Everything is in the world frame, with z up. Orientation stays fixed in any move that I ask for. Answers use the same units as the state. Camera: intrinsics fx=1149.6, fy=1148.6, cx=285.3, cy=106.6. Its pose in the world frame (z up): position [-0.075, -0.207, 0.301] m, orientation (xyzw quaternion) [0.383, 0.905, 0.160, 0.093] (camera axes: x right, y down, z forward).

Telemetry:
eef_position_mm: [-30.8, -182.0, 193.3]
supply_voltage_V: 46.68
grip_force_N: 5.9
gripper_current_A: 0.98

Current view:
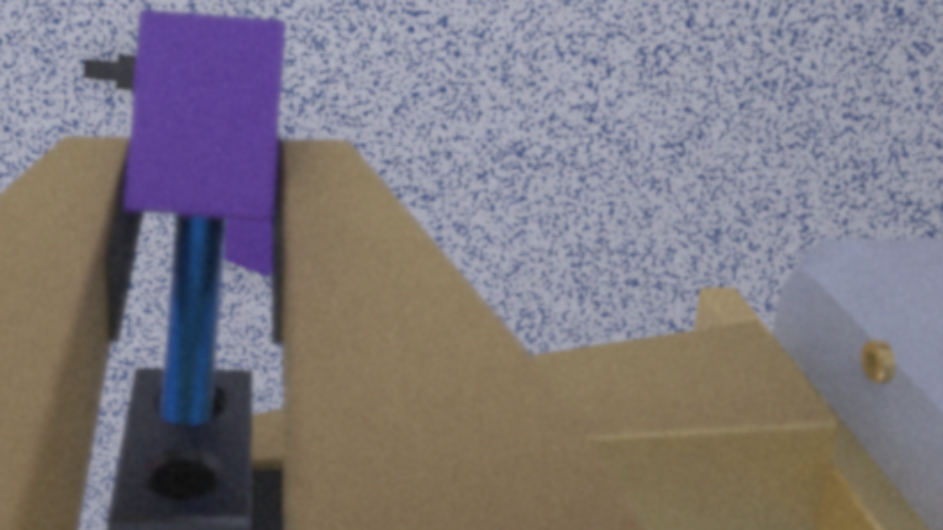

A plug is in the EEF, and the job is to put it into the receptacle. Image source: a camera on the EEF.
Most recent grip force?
5.9 N

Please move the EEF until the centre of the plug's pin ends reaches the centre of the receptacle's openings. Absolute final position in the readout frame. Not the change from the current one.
[-28.5, -179.9, 194.8]
